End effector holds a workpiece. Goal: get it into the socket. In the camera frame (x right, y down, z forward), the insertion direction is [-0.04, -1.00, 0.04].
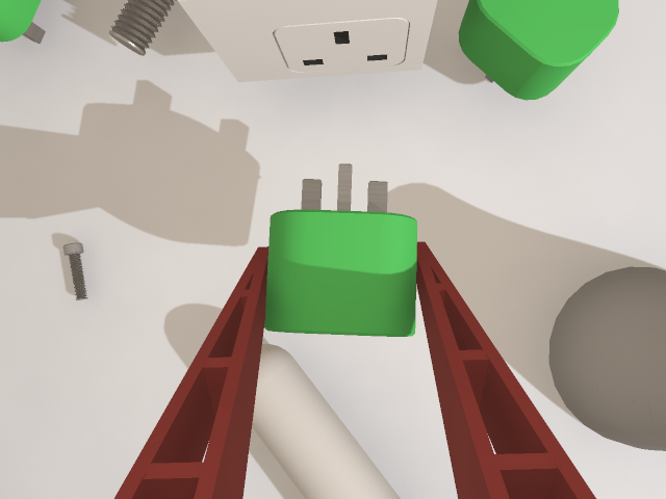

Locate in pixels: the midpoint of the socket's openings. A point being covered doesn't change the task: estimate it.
[343, 48]
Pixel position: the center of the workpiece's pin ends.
[345, 173]
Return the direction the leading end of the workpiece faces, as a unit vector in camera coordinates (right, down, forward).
[0.04, -0.99, 0.12]
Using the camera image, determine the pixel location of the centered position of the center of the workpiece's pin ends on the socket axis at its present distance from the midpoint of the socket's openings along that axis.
[348, 174]
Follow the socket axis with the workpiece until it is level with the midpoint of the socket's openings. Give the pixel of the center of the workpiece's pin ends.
[340, 45]
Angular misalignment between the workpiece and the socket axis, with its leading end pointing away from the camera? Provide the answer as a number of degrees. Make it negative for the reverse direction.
5
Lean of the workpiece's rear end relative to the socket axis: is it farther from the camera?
no
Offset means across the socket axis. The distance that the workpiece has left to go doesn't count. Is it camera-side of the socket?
Yes.
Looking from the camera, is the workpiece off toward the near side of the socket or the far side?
Near side
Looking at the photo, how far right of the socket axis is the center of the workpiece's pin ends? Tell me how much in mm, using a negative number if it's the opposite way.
-1.0
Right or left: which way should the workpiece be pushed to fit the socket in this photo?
It should be pushed to the right.
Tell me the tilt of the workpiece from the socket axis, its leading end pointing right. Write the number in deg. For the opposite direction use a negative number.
4
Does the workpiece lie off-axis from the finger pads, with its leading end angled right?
yes
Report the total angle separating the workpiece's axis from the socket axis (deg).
6°
